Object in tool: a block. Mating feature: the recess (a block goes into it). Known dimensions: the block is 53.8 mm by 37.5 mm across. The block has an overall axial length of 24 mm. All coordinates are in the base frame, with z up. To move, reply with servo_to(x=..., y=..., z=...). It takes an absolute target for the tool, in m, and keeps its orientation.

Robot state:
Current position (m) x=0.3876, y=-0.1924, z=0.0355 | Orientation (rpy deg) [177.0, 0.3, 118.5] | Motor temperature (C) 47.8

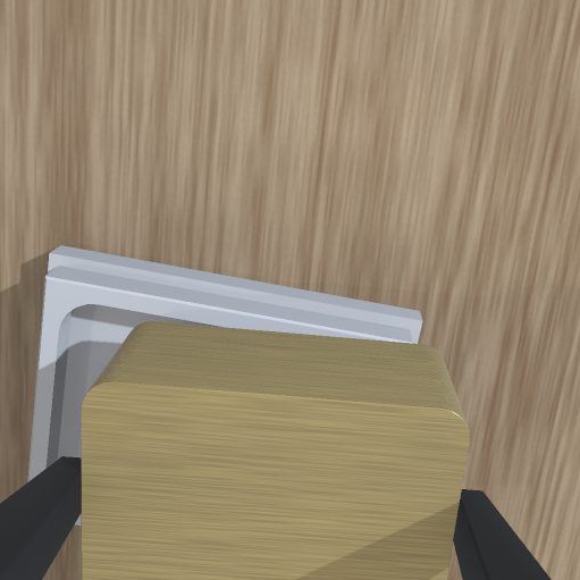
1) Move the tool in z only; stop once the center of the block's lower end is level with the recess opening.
servo_to(x=0.3876, y=-0.1924, z=0.0312)
